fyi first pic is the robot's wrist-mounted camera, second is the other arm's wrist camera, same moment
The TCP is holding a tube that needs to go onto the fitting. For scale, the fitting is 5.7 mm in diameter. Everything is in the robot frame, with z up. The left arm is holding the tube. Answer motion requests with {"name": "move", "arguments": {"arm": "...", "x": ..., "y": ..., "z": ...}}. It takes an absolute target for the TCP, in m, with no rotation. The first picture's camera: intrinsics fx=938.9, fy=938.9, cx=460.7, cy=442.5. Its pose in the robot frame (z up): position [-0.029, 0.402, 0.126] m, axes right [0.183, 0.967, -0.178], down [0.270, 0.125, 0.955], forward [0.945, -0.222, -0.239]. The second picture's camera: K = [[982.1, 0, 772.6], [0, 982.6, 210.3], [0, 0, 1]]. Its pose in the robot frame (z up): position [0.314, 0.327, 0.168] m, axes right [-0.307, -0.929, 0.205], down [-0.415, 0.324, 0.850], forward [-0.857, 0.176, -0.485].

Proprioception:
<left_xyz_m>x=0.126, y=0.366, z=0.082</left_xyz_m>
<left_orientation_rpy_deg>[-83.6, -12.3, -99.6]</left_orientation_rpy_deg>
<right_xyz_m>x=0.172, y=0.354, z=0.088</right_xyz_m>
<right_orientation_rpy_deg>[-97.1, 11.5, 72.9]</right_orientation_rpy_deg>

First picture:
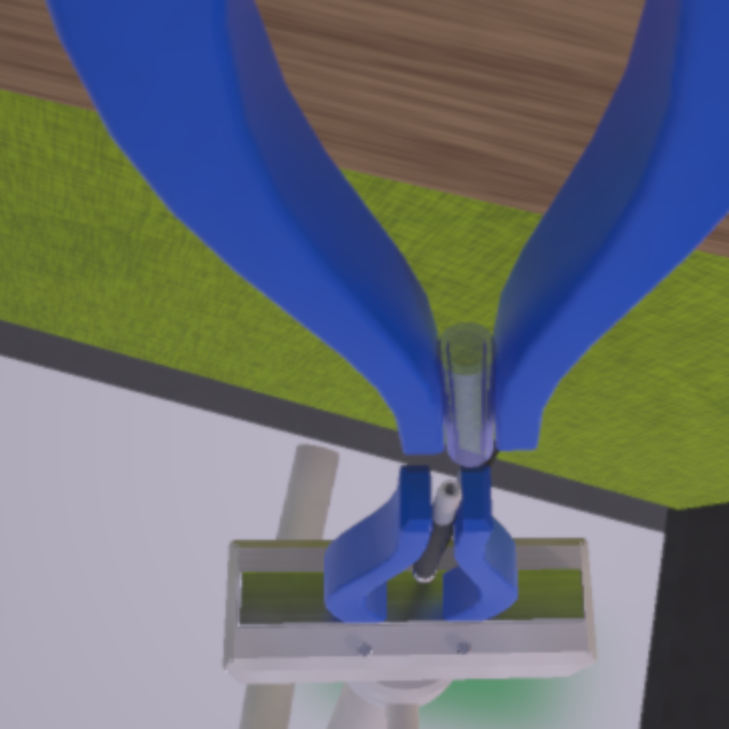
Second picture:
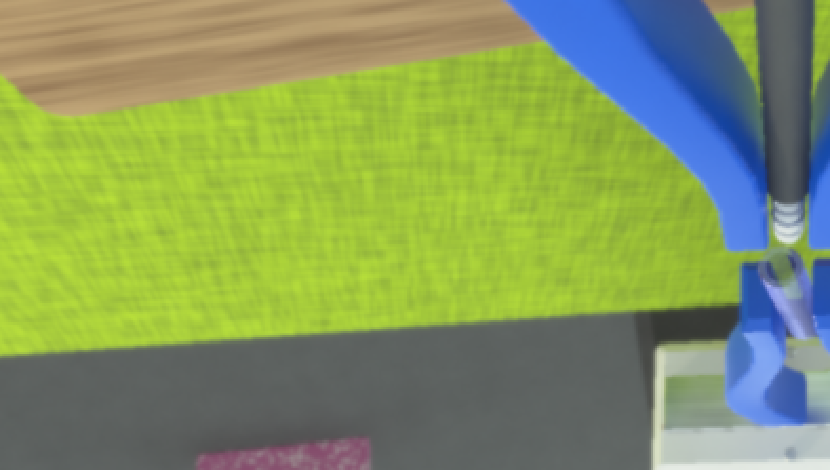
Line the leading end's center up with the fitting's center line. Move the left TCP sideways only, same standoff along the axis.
{"name": "move", "arguments": {"arm": "left", "x": 0.125, "y": 0.365, "z": 0.084}}
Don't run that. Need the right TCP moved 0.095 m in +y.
{"name": "move", "arguments": {"arm": "right", "x": 0.172, "y": 0.449, "z": 0.088}}
